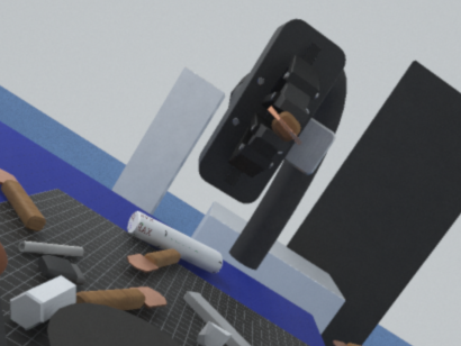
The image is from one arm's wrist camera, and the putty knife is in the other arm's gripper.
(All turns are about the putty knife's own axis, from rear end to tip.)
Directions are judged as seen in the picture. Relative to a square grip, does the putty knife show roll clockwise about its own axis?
yes
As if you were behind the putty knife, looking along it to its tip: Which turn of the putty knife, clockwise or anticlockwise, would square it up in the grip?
clockwise
